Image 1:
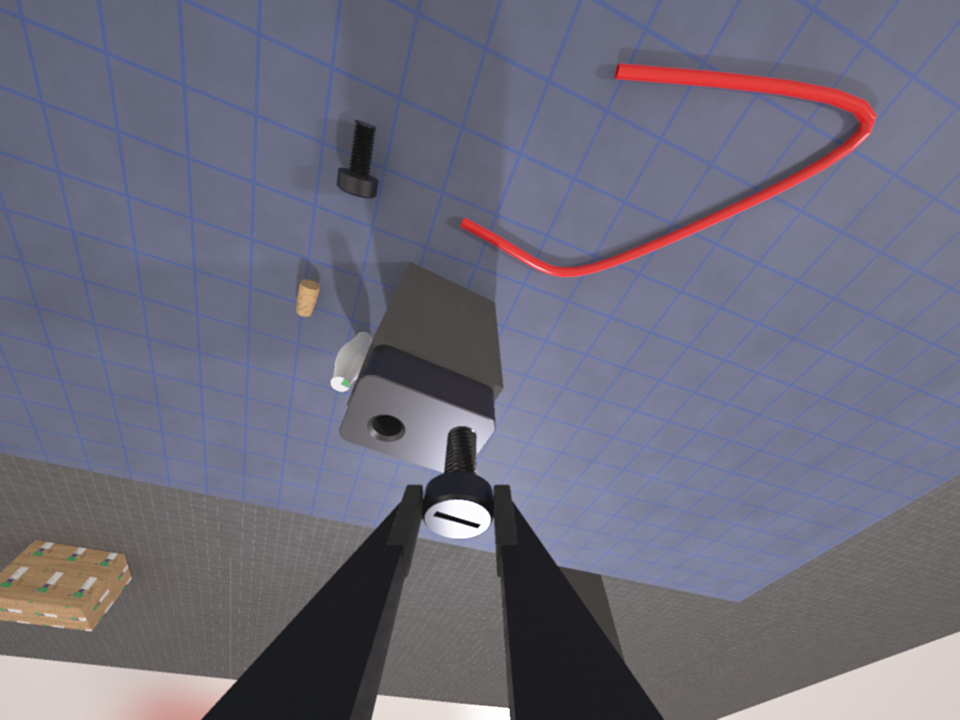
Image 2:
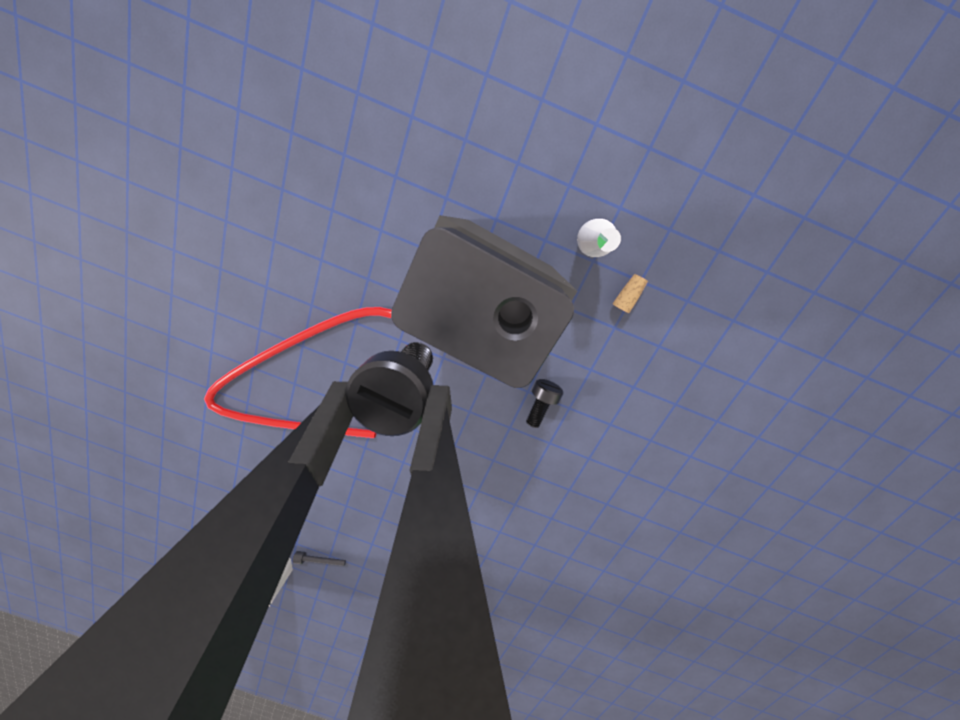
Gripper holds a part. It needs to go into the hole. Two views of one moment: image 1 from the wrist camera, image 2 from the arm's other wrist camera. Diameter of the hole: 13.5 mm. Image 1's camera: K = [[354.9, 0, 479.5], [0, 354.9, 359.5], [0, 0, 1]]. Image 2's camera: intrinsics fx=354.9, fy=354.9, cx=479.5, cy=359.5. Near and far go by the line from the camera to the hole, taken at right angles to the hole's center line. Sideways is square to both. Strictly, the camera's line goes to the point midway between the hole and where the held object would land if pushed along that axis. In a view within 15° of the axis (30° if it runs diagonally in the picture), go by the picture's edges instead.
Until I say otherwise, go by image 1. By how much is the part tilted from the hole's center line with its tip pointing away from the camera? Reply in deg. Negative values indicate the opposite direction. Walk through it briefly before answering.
If it were straight, the part would be seen about 46° from end-on
It's seen about 46° from end-on
Its back end leans 46 - 46 = 0°
Answer: 0

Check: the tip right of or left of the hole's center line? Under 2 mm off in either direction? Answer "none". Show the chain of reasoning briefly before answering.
Tip at (462, 435), hole at (386, 428)
Gap along the axis ≈ 15.5 mm
Pushed straight in, it lands at (463, 409)
Its miss has a component of 72.7 px right
Scale that way ≈ 2.29 px/mm
Offset = 72.7 / 2.29 = 31.7 mm
Answer: right

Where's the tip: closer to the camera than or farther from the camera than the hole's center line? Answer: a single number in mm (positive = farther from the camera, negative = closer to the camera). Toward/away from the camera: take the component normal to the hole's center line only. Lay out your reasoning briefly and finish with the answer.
Image 1: tip at (462, 435), hole at (386, 428)
Image 2: tip at (417, 356), hole at (515, 319)
Let g be the gap along the axis, d the offset away from image 1's camera, and s the offset to the right in image 1
s ≈ 31.8 mm
In image 1 it looks -4.3 mm out along the axis: 0.72 g + 0.69 d - 0.09 s = -4.3
In image 2 it looks 12.1 mm out along the axis: 0.24 g - 0.93 d - 0.28 s = 12.1
Solving: g = 15.8 mm, d = -18.5 mm
Answer: -18.5

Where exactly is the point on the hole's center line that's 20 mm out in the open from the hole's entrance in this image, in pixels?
(375, 464)

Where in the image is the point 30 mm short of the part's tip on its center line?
(458, 503)

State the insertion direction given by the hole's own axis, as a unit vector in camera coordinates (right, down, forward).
[-0.01, -0.55, 0.83]

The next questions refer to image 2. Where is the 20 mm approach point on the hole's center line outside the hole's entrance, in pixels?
(515, 333)

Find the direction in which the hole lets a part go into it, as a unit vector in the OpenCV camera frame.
[0.09, -0.35, 0.93]

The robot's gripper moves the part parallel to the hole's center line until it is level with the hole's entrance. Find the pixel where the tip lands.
(427, 343)

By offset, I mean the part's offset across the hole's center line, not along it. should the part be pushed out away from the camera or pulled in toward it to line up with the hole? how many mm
pulled in toward the camera, 23.0 mm

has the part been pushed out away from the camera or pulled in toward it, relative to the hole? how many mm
pushed out away from the camera, 23.0 mm
